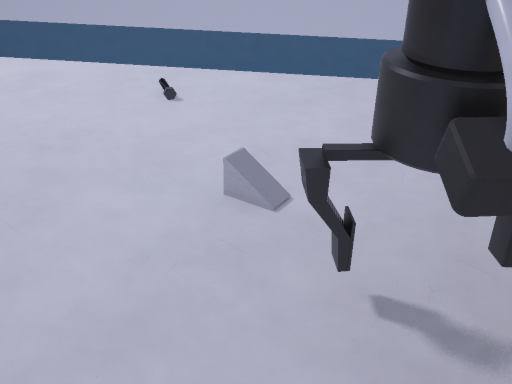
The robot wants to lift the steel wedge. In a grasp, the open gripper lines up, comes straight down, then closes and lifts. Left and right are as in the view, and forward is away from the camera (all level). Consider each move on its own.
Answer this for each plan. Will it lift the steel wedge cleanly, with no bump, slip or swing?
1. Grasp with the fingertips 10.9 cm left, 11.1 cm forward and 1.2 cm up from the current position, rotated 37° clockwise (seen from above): No
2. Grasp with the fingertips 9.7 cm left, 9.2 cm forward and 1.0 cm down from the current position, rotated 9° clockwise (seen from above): No
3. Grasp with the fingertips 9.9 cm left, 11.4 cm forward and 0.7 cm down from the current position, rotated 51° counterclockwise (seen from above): Yes
